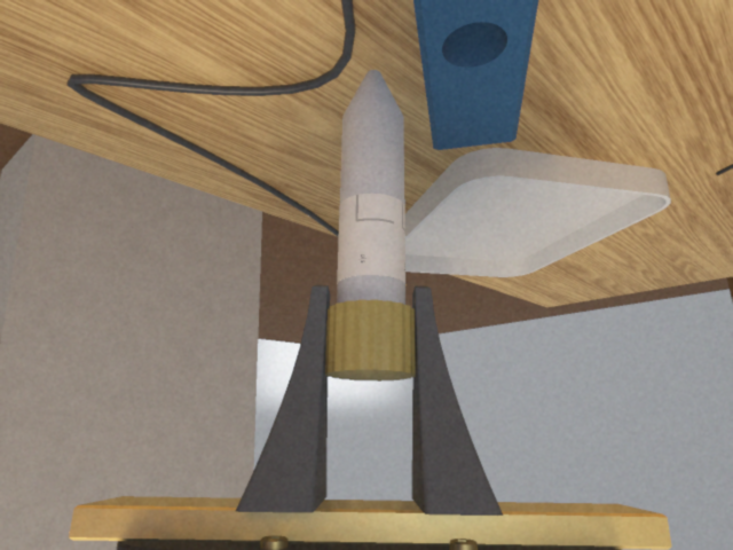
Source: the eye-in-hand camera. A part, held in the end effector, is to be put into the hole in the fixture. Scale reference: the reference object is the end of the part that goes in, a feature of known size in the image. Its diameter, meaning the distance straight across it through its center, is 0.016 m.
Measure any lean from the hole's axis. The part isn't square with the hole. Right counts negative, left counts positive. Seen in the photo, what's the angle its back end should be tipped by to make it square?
-1.8°
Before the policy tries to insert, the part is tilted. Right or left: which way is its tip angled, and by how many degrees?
Right, 1.8 degrees
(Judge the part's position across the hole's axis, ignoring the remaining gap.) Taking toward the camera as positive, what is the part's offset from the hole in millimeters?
-5 mm
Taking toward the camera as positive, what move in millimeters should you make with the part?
5 mm
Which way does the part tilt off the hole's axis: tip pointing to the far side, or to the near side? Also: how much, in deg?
far side, 2.8°
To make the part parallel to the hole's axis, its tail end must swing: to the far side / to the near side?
far side
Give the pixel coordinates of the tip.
[373, 74]
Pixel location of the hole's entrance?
[474, 46]
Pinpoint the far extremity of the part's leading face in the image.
[374, 79]
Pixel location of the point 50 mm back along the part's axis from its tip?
[371, 247]
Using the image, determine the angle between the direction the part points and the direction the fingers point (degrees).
0.0°
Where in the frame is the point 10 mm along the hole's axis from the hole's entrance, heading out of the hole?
[477, 79]
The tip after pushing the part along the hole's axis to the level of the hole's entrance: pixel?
[373, 69]
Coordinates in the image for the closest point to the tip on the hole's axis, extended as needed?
[474, 51]
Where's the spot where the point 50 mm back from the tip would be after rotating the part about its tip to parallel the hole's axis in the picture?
[379, 250]
